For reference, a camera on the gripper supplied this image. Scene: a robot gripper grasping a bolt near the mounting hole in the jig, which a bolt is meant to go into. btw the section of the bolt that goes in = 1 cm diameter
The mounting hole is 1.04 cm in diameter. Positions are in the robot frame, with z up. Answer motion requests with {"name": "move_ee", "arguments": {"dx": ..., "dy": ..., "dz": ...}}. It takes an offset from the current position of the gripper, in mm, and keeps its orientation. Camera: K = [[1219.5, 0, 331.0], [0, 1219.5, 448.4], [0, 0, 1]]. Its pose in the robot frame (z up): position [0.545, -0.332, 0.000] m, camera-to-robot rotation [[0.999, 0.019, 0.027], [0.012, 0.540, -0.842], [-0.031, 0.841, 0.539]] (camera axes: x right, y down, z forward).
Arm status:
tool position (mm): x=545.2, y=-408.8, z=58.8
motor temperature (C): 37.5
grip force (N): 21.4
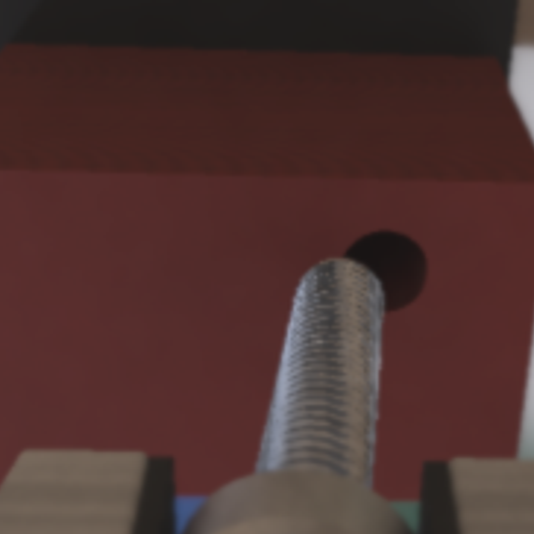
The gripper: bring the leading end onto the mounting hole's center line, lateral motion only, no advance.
{"name": "move_ee", "arguments": {"dx": 5.2, "dy": 0.0, "dz": -0.5}}
